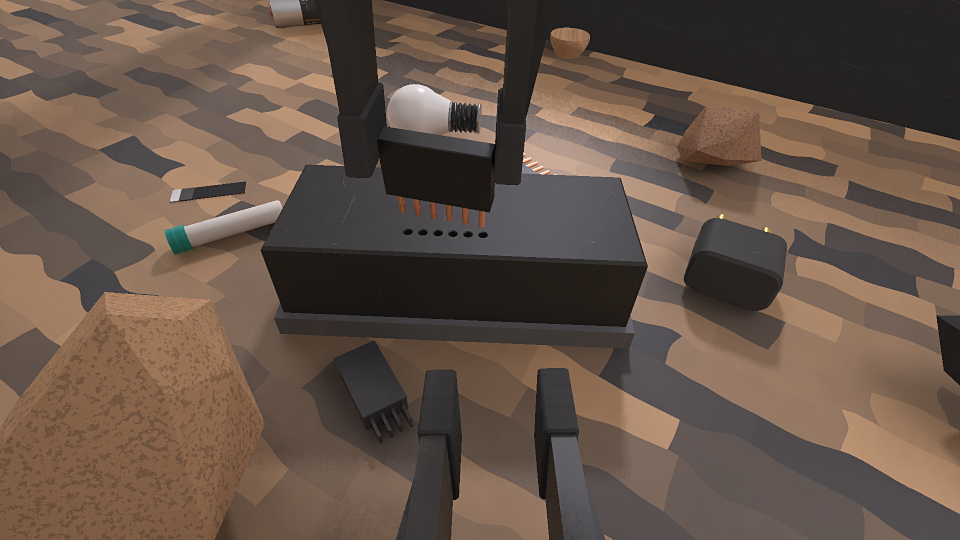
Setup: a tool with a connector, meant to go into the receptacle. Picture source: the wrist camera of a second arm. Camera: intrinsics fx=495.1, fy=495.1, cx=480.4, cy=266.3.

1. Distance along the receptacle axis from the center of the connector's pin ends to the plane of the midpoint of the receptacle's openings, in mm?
12 mm
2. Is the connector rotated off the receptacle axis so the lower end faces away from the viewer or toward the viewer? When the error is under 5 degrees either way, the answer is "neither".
Away
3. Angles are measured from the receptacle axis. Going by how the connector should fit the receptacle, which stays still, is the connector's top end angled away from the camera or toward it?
The top end is angled 9 degrees toward the camera.
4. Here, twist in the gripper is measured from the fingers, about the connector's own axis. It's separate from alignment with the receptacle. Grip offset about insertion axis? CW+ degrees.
+11°
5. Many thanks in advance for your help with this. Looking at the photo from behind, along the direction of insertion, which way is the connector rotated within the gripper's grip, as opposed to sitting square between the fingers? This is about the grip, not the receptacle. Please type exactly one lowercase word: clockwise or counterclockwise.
clockwise
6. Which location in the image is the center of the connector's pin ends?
[441, 217]
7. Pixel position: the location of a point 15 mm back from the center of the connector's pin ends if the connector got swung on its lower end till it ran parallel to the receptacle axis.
[440, 177]
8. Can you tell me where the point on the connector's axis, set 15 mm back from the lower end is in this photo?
[439, 182]
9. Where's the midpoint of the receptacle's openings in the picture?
[445, 233]
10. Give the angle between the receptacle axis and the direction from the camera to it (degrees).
50
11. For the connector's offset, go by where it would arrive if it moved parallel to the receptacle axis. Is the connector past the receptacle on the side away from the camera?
No
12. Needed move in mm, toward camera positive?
-7 mm
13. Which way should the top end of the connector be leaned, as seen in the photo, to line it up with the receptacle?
Right
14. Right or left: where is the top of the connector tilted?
left
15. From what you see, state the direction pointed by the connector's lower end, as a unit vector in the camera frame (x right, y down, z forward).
[-0.01, 0.61, 0.79]
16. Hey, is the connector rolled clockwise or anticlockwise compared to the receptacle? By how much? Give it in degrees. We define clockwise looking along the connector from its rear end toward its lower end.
11 degrees clockwise
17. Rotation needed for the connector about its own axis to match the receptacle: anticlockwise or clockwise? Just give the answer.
Anticlockwise
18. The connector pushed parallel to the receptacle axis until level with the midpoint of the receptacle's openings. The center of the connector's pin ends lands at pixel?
[442, 246]
